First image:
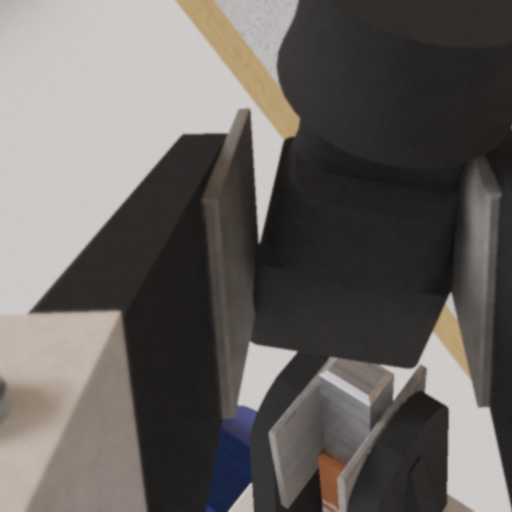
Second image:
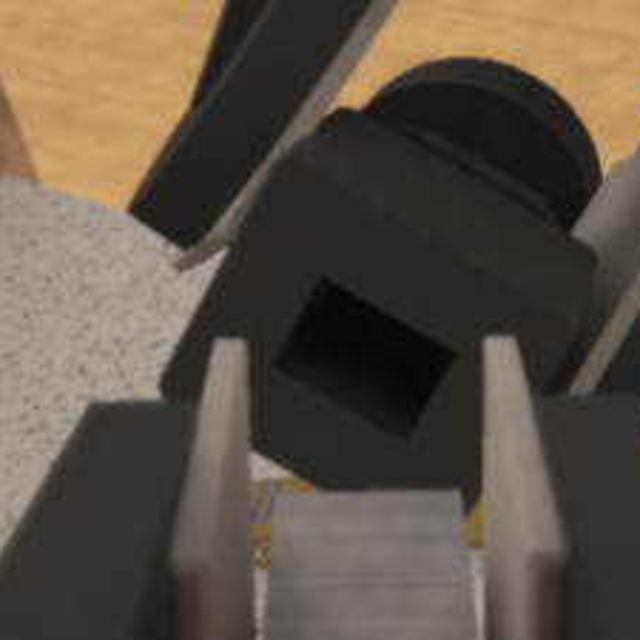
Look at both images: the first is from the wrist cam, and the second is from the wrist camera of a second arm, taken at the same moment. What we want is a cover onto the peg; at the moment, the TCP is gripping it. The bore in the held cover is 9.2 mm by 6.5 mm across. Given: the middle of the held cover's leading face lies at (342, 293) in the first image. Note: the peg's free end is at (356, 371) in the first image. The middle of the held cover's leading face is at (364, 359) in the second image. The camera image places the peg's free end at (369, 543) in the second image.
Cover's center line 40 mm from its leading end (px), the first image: (404, 62)
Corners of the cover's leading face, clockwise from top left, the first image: (273, 222), (426, 249), (417, 372), (245, 344)
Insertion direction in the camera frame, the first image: [-0.05, 0.69, 0.72]
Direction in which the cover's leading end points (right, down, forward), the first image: [-0.21, 0.62, 0.75]
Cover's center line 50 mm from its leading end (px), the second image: (470, 190)
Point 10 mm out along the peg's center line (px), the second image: (368, 471)
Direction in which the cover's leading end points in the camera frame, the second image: [-0.09, 0.32, -0.94]
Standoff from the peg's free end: 22 mm
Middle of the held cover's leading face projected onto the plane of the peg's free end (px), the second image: (365, 495)
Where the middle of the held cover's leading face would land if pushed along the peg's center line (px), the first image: (345, 384)
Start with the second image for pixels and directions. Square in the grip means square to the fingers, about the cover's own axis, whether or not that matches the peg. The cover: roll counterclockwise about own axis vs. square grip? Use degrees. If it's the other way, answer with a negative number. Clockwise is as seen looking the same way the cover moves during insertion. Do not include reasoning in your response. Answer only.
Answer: -8
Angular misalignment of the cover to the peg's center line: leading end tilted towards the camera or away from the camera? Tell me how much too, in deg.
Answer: Towards, 1°
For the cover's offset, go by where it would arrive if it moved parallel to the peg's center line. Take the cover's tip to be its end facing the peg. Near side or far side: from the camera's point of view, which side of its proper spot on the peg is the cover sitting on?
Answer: Near side
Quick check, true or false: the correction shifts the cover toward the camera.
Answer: False
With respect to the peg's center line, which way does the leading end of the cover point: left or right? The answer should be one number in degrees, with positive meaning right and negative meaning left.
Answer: -10
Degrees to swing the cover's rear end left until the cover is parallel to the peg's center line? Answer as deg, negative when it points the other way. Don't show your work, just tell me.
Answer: 10
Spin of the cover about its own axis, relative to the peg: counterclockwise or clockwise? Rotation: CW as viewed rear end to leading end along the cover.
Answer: Counterclockwise
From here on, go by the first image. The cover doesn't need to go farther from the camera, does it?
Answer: Yes, it does.
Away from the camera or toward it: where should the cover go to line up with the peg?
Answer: Away from it
